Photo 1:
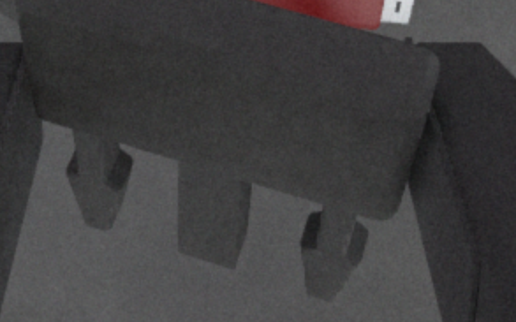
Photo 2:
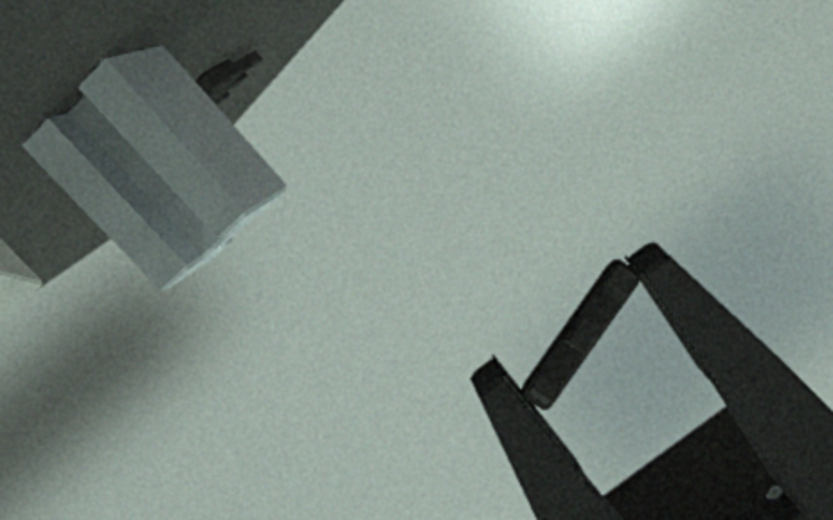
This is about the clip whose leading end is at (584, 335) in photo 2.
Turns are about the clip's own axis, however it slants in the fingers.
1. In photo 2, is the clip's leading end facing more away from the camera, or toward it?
toward
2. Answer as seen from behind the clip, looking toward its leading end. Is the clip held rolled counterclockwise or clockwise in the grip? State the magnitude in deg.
clockwise, 18°
